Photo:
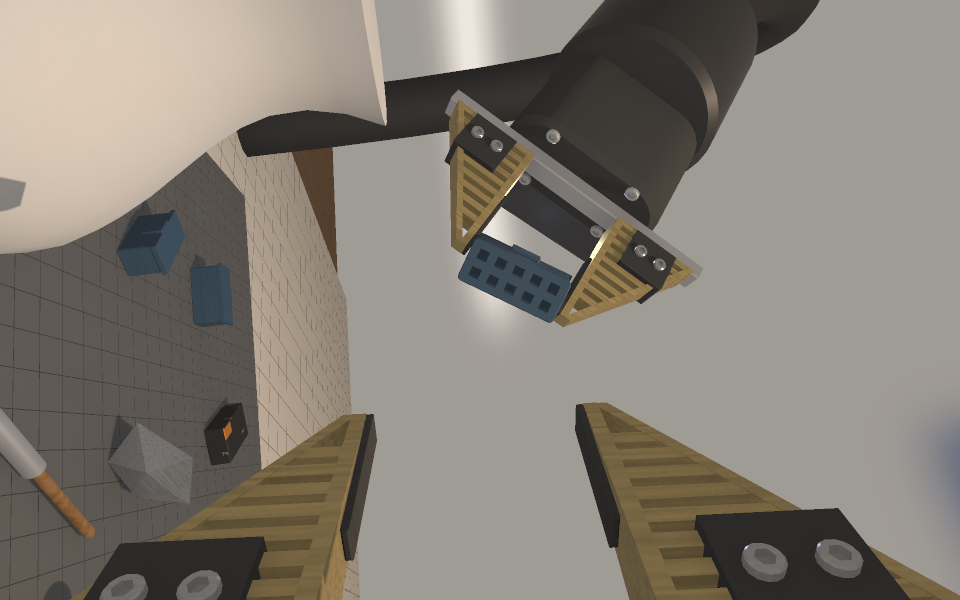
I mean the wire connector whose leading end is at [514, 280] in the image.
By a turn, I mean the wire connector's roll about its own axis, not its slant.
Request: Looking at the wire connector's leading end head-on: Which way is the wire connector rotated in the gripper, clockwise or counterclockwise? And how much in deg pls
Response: counterclockwise, 10°
